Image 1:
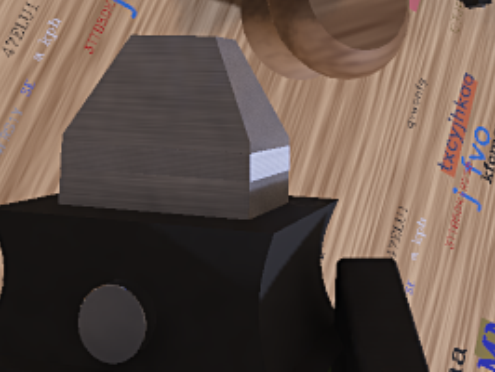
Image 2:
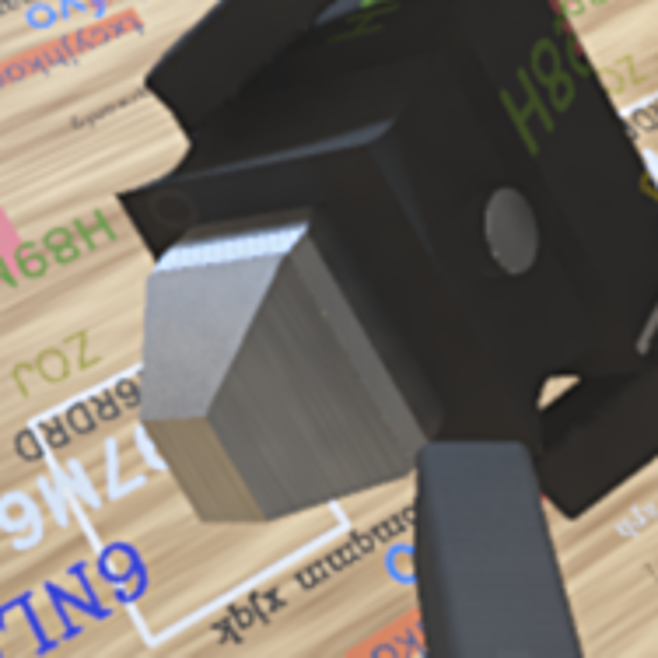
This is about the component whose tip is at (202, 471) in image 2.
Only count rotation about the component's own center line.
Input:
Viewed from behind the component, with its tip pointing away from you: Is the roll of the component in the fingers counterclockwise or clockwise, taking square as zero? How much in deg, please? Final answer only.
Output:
counterclockwise, 19°

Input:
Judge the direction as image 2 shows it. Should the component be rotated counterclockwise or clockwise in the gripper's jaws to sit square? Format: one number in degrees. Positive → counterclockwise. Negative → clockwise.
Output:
+19

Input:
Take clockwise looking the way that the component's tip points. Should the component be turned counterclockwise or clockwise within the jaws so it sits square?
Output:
clockwise

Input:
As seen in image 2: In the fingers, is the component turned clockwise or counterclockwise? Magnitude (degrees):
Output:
clockwise, 19°
